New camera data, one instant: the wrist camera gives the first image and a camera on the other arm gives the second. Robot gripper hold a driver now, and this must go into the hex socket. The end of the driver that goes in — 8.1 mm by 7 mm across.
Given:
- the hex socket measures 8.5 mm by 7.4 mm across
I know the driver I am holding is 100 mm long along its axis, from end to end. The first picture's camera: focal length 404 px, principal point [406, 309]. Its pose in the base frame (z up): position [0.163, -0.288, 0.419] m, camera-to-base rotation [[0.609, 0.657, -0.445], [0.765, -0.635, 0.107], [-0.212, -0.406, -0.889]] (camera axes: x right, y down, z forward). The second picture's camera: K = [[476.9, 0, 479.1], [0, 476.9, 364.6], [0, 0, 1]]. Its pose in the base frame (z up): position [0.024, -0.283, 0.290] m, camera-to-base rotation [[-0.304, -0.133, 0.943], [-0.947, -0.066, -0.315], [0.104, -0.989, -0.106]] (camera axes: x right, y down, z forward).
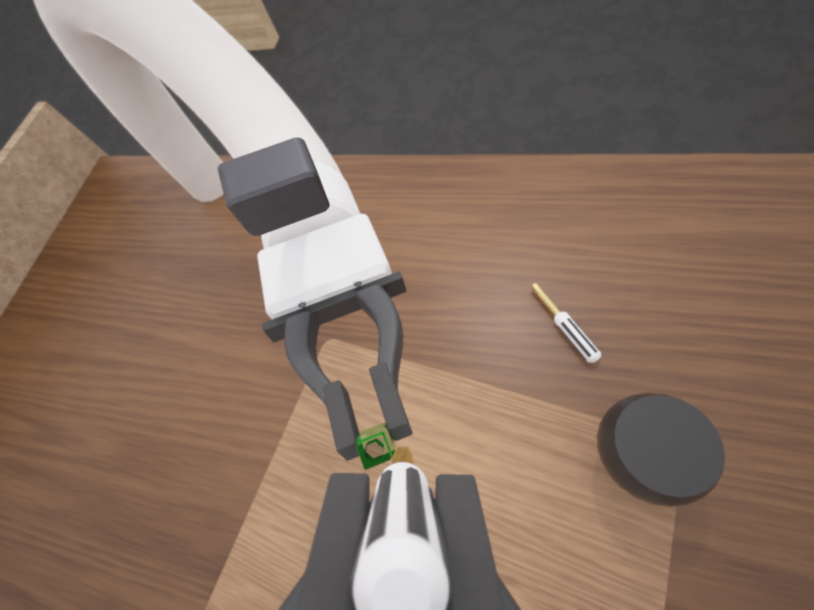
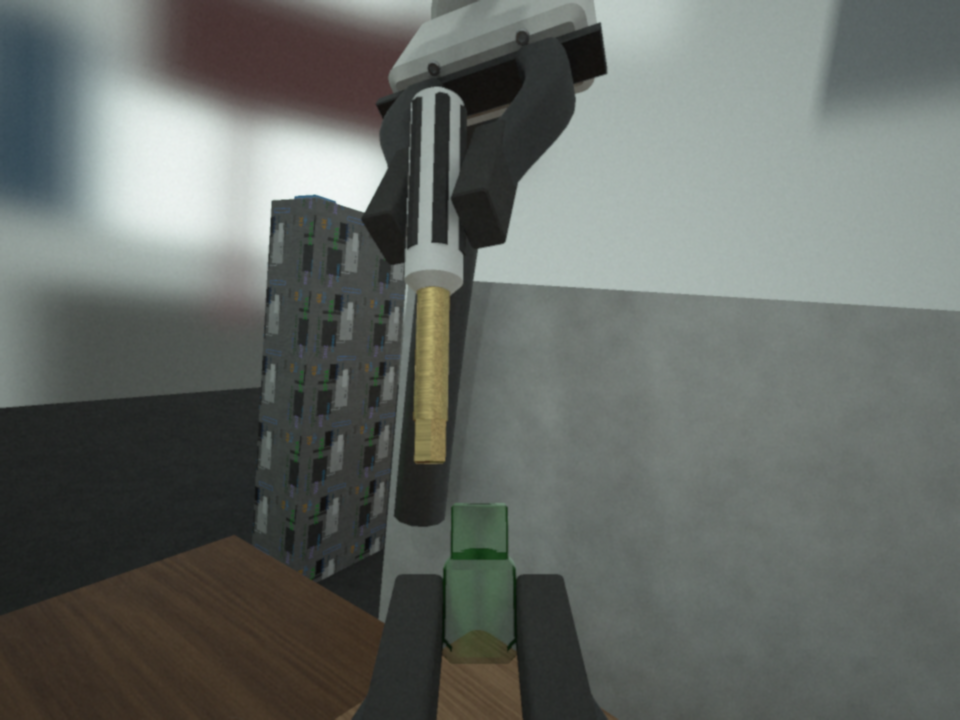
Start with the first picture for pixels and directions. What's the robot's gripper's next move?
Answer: Roll the driver 22 deg counterclockwise, as seen from its back end. Shift the driver 12 mm left and 1 mm down in the image. Then push it straight in.
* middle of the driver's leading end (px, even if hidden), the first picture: [402, 455]
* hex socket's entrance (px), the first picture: [373, 452]
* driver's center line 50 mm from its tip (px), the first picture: [402, 494]
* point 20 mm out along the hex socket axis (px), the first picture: [369, 463]
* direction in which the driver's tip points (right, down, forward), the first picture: [-0.01, 0.15, 0.99]
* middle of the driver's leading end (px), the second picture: [429, 463]
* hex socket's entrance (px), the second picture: [479, 504]
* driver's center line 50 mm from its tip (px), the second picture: [434, 264]
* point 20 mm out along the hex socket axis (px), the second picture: [479, 413]
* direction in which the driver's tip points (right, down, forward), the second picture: [0.00, 0.97, -0.23]
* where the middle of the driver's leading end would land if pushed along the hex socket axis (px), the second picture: [428, 503]
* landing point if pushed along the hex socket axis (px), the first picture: [402, 451]
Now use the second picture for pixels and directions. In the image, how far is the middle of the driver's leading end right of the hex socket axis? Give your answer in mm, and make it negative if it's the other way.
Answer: -11
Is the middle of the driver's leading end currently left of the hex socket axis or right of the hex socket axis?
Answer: left
